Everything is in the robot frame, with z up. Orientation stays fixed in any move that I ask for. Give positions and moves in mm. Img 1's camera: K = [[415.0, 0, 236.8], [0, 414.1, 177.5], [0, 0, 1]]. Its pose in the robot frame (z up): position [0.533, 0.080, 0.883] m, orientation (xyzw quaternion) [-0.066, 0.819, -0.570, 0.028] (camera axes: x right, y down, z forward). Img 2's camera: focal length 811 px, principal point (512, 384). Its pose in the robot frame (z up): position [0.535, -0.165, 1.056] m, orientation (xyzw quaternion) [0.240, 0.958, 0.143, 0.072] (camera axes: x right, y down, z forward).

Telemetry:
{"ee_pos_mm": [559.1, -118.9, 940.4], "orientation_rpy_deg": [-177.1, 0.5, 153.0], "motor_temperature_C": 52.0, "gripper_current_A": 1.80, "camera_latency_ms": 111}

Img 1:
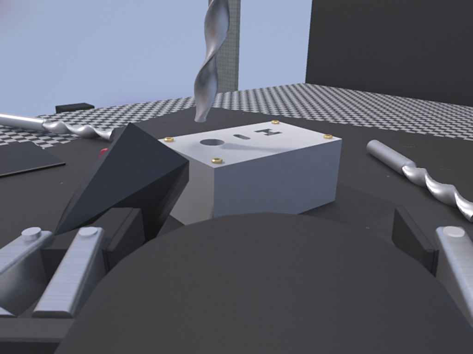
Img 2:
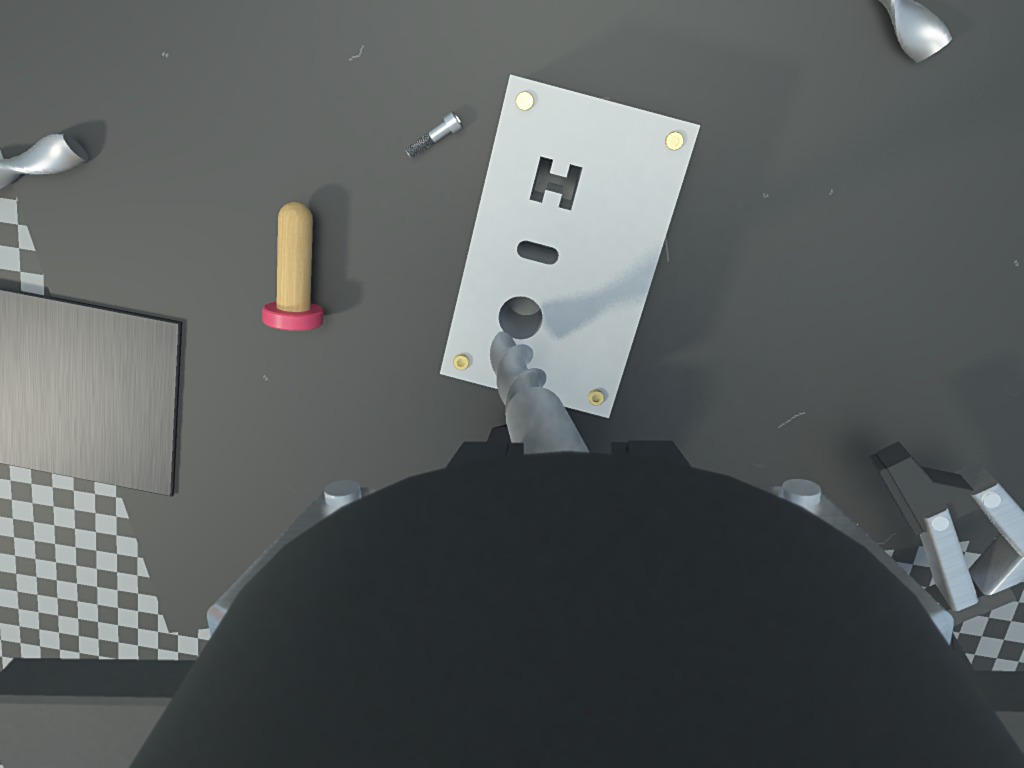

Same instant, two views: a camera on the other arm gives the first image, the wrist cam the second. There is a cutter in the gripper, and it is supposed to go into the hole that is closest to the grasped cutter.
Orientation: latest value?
[-177.1, 0.5, 153.0]
